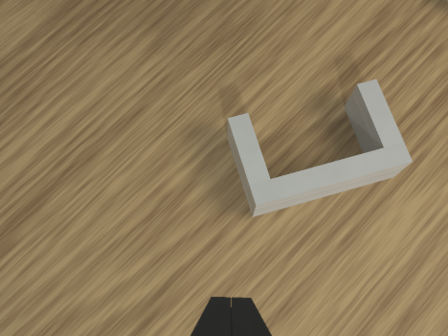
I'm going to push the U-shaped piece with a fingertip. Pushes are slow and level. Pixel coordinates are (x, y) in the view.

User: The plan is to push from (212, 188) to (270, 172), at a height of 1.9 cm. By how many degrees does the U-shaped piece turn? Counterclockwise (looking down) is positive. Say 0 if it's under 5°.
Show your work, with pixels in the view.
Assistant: In the view, it goes mostly right.
The center of mass is at (318, 160).
The push's line passes through the center of mass.
Pushing right, through the center of mass, slides it with almost no turn.
Answer: 0
